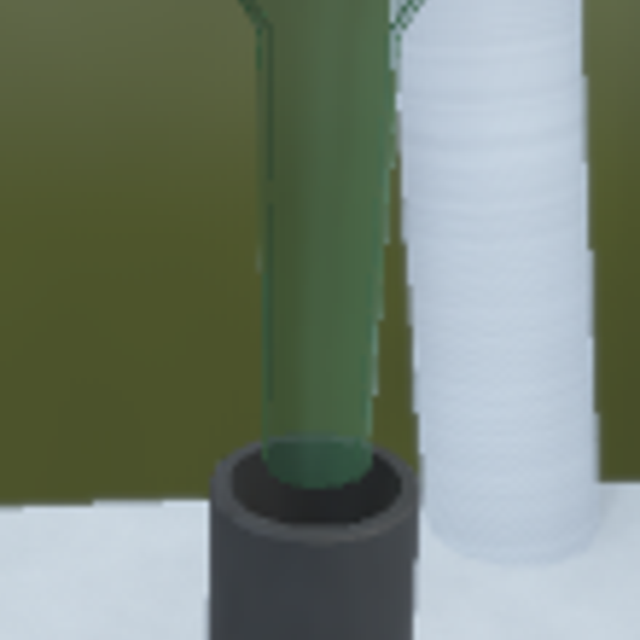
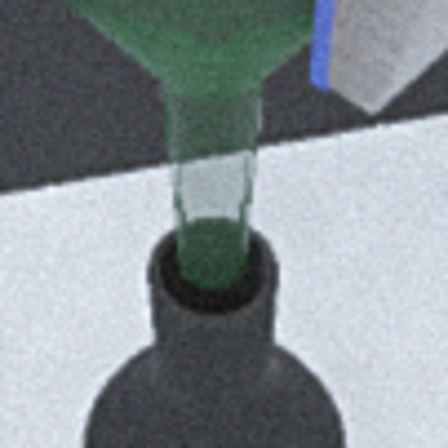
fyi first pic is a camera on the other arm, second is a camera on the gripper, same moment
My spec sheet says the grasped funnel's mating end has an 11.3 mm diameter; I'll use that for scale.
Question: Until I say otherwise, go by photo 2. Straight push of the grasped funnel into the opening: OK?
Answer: Yes. It's lined up and straight, so guide it straight in.
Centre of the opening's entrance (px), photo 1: (315, 482)
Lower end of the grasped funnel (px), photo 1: (315, 461)
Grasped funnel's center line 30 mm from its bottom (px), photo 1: (326, 130)
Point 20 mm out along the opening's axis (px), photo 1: (321, 269)
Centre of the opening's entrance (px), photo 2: (213, 268)
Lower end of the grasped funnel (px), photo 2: (213, 260)
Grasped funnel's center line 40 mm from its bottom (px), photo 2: (211, 53)
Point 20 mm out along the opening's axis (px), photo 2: (212, 179)
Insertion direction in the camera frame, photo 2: [0.00, 0.65, 0.76]
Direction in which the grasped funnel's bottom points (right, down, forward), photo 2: [0.00, 0.65, 0.76]
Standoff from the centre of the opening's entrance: 2.1 mm
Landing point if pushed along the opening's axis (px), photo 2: (213, 268)
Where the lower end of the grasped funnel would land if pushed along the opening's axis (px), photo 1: (315, 482)
